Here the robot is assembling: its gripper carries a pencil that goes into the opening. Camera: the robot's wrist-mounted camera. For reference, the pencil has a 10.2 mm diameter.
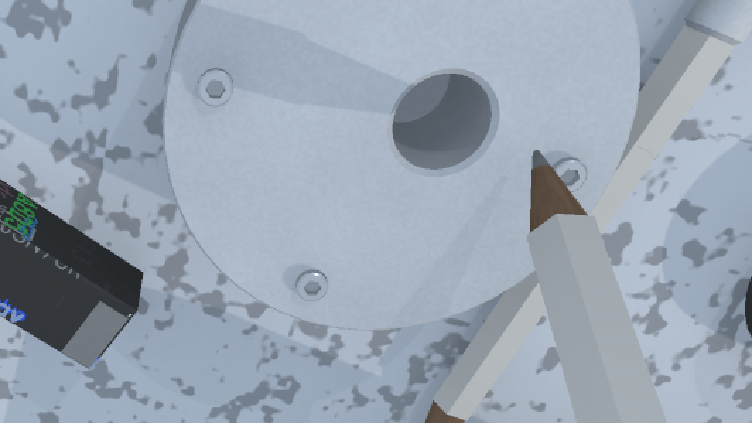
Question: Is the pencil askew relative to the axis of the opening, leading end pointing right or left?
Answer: right
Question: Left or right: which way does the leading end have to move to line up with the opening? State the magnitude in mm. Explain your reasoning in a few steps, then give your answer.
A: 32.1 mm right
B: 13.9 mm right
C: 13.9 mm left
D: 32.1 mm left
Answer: Leading end at [536, 152], opening at [443, 124]
Gap along the axis ≈ 4.4 mm
Pushed straight in, it lands at [526, 143]
Its miss has a component of 87.8 px right
Scale that way ≈ 6.32 px/mm
Offset = 87.8 / 6.32 = 13.9 mm
Final answer: C
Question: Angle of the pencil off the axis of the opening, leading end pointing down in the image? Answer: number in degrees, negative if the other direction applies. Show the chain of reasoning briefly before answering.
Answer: Leading end at [536, 152]
30 mm back along its center line: [580, 293]
If it were straight, that would be at [616, 228]
The difference has a component of 74.9 px down in the image
At about 7.32 px/mm, that's 74.9 / 7.32 = 10.2 mm
Its tail end leans asin(10.2 / 30) = 20° that way, so its leading end points up in the image
Final answer: -20
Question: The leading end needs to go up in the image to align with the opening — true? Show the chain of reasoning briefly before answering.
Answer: Leading end at [536, 152], opening at [443, 124]
Gap along the axis ≈ 4.4 mm
Pushed straight in, it lands at [526, 143]
Its miss has a component of 18.2 px down in the image
Scale that way ≈ 6.3 px/mm
Offset = 18.2 / 6.3 = 2.9 mm
Final answer: yes
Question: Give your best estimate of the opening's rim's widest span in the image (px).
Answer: 106
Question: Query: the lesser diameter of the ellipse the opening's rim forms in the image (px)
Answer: 89
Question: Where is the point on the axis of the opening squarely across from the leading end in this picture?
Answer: [449, 132]
